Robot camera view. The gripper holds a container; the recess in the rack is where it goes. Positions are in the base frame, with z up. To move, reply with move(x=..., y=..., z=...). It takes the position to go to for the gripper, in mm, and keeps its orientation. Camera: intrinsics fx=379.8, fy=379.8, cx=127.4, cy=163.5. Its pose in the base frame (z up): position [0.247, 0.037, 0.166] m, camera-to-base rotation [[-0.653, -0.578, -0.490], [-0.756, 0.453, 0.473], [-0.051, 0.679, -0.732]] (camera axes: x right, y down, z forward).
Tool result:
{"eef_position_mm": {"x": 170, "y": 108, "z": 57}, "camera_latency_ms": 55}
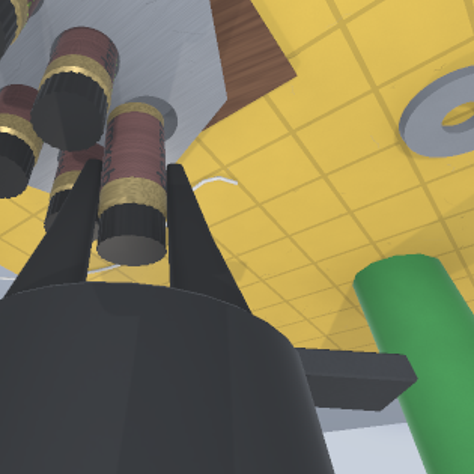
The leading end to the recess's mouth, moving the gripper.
move(x=165, y=106, z=55)
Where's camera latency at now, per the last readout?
55 ms
